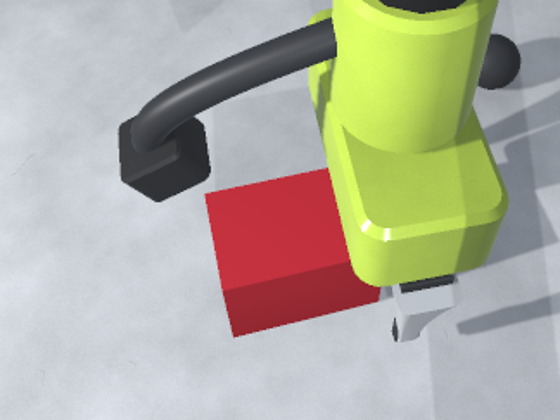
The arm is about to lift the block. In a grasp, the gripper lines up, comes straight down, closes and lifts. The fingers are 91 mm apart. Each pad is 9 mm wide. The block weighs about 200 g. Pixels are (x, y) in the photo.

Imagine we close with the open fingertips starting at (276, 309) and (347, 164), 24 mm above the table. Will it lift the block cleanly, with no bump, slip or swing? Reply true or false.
false
